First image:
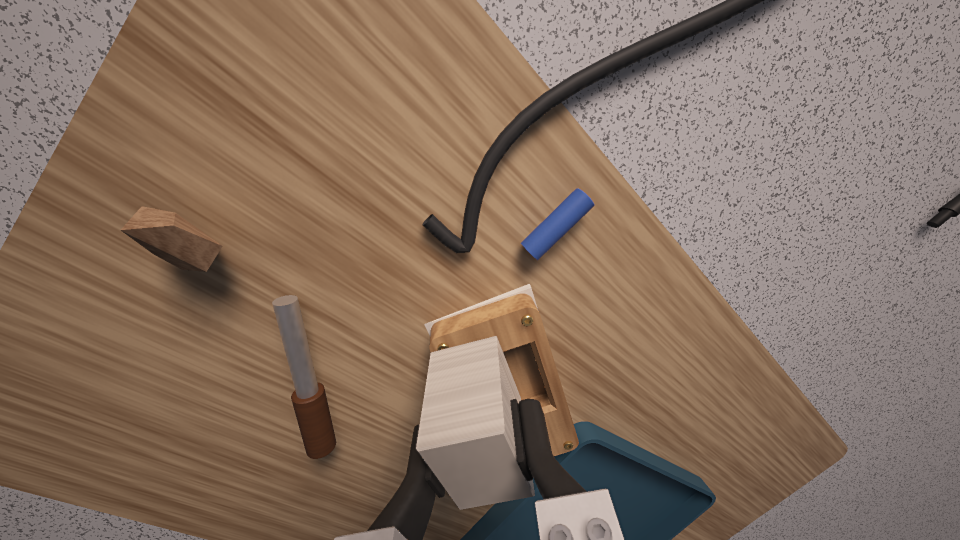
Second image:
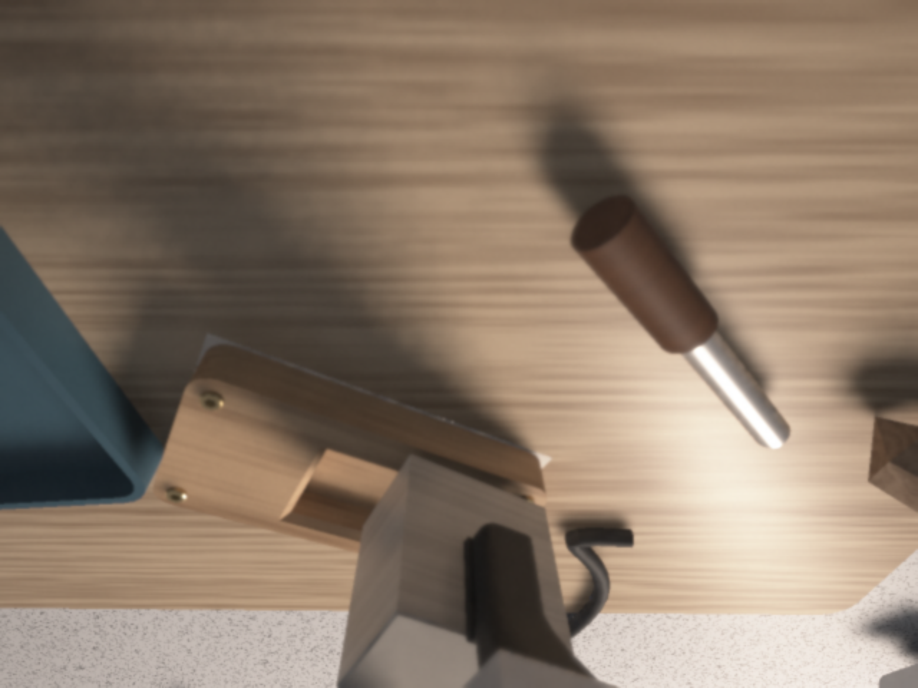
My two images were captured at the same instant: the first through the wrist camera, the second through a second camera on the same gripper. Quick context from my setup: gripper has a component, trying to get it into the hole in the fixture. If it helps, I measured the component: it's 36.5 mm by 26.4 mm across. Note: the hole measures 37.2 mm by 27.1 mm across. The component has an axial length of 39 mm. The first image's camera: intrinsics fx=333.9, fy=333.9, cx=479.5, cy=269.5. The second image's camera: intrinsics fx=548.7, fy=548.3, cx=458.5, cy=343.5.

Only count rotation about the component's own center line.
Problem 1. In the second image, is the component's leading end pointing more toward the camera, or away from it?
Away
